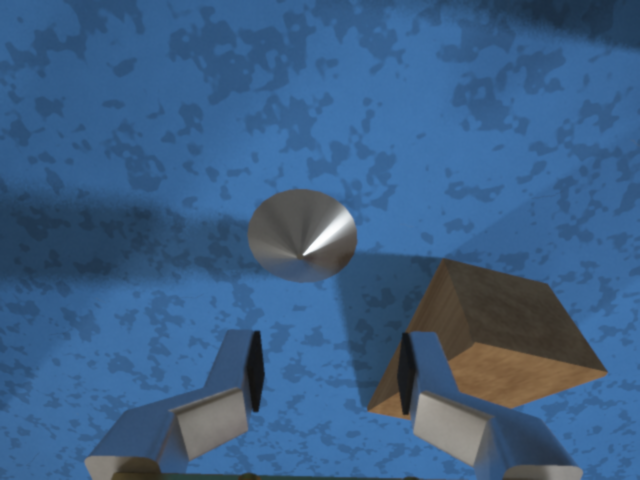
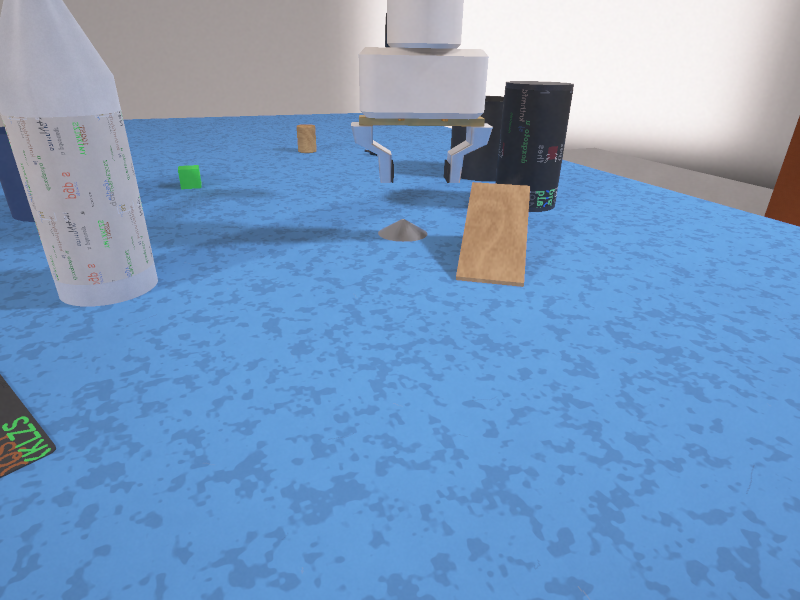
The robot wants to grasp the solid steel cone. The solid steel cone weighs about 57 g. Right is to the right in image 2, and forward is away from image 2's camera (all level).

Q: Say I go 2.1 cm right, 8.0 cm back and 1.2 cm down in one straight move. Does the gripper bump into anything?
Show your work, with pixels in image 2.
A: Path of the gripper's tip: [419, 180] to [451, 223]
Height above the table: 5.1 cm to 3.9 cm
Nothing is in the way.
Answer: No.
